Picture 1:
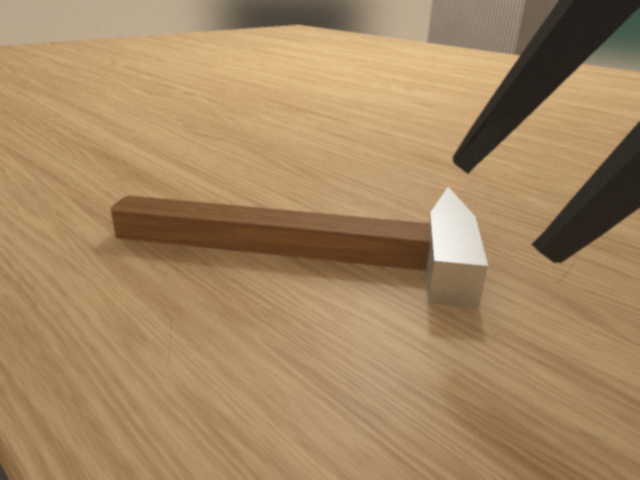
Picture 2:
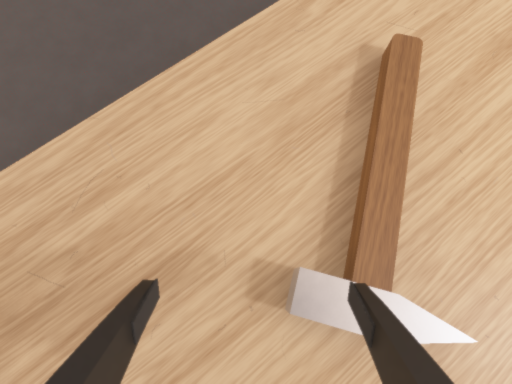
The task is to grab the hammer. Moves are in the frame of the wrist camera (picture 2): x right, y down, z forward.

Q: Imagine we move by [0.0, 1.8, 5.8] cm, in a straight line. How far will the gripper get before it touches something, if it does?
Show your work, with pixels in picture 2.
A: Path of the gripper's tip: [253, 289] to [253, 286]
Height above the table: 6.8 cm to 0.7 cm
After 4.0 cm, a finger hits the hammer at [325, 295].
Answer: About 4.0 cm
